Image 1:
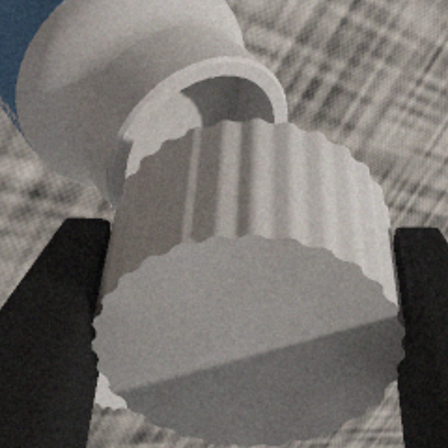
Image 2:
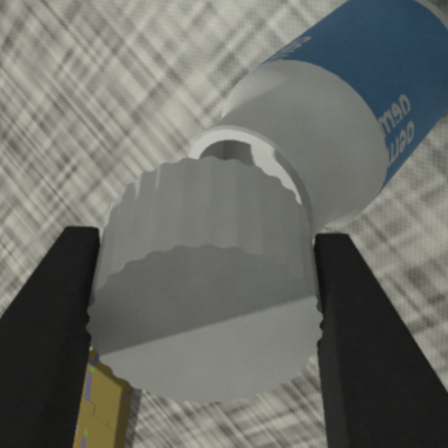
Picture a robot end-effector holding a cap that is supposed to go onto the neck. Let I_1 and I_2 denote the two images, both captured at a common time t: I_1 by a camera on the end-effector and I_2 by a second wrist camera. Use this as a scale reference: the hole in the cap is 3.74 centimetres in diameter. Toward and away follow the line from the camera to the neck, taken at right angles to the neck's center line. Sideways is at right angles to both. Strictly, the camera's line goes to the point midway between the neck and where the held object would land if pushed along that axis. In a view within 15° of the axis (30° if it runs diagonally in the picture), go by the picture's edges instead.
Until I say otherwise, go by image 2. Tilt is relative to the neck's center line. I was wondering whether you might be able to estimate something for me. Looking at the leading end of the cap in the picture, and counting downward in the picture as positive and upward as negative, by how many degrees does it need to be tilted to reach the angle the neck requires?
+29°

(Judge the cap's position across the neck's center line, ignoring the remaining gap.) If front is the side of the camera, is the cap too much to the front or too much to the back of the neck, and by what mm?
Too much to the front, 2.9 mm.

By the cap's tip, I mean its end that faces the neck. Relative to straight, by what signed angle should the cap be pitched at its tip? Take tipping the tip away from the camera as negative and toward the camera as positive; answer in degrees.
+19°

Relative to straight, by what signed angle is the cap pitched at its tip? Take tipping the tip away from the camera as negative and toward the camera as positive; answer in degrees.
-19°
